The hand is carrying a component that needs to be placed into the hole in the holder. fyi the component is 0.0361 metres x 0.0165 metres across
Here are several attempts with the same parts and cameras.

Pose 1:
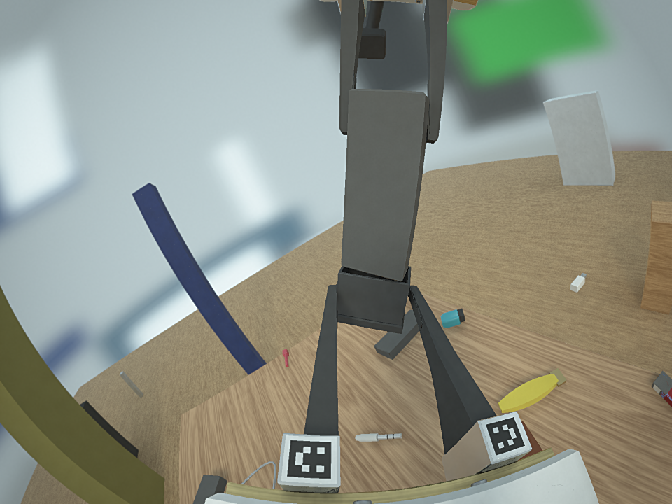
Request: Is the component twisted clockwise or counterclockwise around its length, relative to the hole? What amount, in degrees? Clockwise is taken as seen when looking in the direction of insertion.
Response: Clockwise, 10°
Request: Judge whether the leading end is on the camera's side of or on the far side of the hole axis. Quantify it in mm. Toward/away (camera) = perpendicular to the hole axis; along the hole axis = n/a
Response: Camera's side, 2.2 mm
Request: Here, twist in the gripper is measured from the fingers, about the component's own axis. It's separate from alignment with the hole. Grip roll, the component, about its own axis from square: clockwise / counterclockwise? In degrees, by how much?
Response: Clockwise, 14°
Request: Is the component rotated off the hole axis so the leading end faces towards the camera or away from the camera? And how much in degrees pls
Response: 0°
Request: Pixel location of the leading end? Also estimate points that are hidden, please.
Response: (375, 268)
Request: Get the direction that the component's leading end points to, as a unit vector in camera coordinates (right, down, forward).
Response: [-0.03, 0.89, 0.46]
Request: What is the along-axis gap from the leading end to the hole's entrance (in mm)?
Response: 1.9 mm

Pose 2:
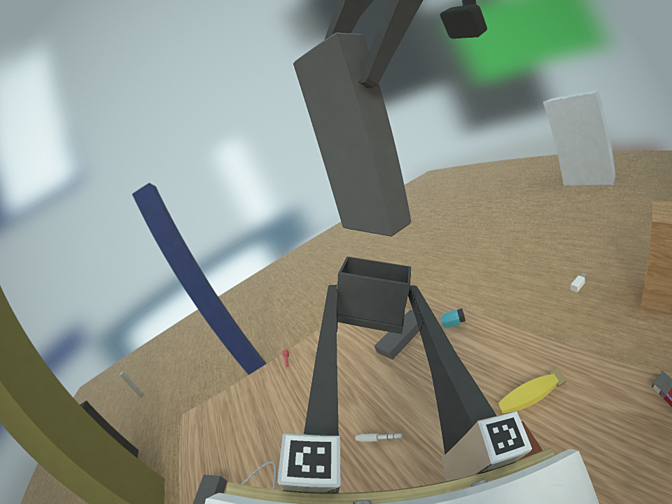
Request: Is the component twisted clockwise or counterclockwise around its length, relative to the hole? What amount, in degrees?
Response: Clockwise, 35°
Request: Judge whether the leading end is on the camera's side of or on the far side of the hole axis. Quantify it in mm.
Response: Camera's side, 3.4 mm
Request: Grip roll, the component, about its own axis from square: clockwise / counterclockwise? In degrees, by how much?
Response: Counterclockwise, 8°
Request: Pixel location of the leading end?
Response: (375, 226)
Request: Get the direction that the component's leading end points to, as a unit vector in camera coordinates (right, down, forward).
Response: [0.27, 0.87, 0.41]
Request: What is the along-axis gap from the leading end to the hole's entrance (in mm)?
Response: 28.1 mm

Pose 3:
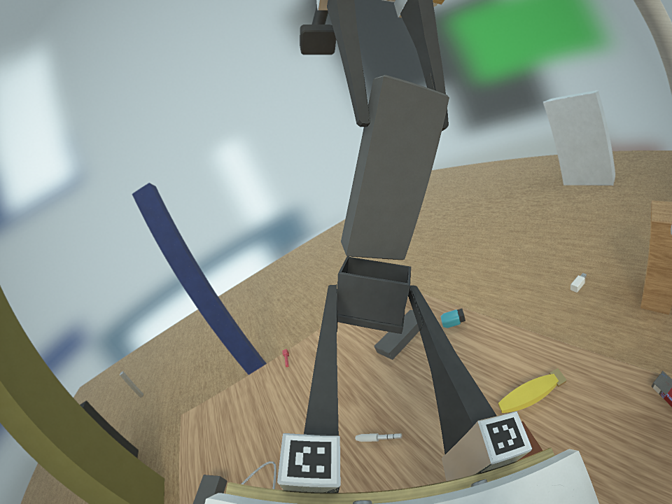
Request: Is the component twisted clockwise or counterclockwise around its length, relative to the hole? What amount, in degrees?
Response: Counterclockwise, 25°
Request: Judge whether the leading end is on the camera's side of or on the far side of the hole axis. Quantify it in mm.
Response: Far side, 5.4 mm
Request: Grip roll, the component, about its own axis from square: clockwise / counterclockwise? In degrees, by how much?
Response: 0°
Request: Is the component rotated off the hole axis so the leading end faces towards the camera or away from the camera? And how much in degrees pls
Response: 0°
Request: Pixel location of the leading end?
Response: (372, 252)
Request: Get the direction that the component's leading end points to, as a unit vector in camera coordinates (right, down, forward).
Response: [-0.17, 0.86, 0.47]
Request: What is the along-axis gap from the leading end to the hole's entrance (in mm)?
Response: 8.4 mm

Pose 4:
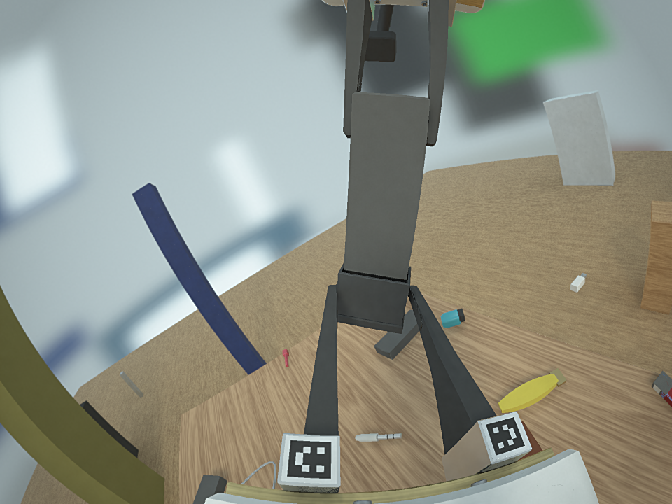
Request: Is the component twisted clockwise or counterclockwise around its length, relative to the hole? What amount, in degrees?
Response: 0°
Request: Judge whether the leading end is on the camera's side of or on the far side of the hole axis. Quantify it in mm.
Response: 0.0 mm
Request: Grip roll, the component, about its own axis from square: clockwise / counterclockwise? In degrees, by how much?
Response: 0°
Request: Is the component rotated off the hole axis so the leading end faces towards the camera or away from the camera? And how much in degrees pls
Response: 0°
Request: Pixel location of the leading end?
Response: (376, 269)
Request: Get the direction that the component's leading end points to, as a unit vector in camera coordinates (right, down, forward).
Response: [-0.03, 0.89, 0.46]
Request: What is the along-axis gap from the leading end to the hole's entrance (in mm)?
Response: 0.2 mm

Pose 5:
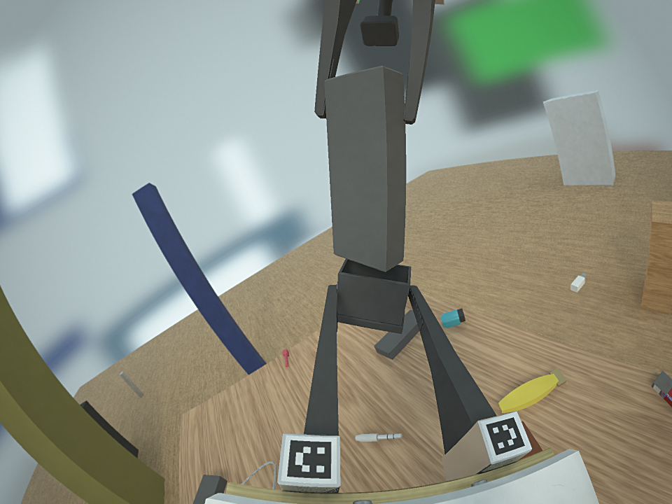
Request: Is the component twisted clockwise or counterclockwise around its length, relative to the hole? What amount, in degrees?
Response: Clockwise, 29°
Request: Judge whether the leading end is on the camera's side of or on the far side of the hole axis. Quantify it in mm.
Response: Camera's side, 7.7 mm
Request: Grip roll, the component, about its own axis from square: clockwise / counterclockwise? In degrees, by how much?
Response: Clockwise, 24°
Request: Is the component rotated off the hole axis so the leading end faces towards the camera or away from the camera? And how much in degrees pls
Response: Towards, 4°
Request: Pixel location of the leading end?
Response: (367, 258)
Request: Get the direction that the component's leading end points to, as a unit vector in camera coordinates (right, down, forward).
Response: [0.05, 0.92, 0.38]
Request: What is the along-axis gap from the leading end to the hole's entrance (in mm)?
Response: 10.5 mm
